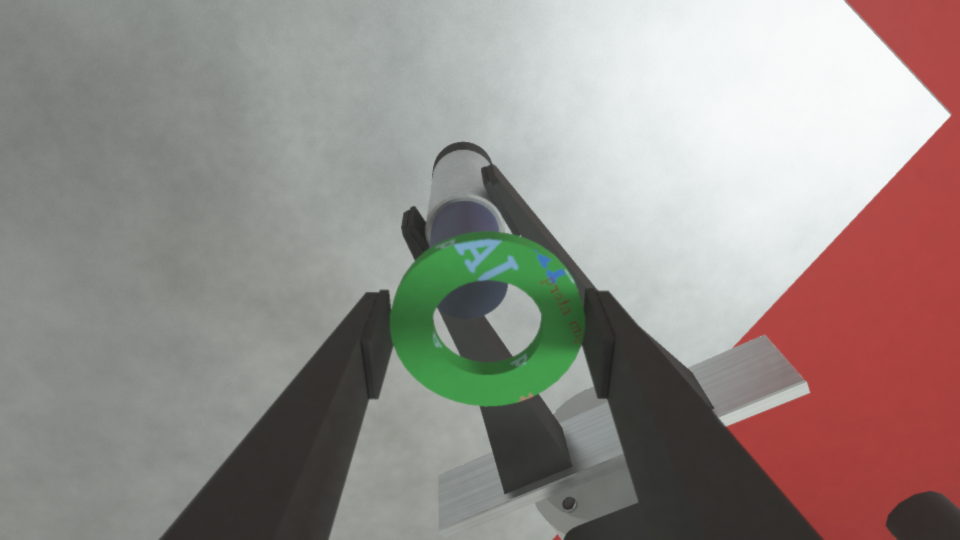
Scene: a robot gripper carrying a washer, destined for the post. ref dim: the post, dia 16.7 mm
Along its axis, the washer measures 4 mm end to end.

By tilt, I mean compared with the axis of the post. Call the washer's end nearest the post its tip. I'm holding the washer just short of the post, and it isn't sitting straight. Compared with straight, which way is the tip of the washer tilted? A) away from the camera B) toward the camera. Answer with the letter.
A

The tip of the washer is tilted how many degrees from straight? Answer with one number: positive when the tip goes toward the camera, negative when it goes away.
-2°

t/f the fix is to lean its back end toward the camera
false

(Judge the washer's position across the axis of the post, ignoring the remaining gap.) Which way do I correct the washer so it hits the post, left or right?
left

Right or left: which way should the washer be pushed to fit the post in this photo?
It should be pushed to the left.

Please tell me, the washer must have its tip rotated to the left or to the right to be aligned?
To the left.

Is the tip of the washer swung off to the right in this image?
Yes.

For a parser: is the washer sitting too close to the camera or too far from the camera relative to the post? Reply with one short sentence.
It is too far from the camera.
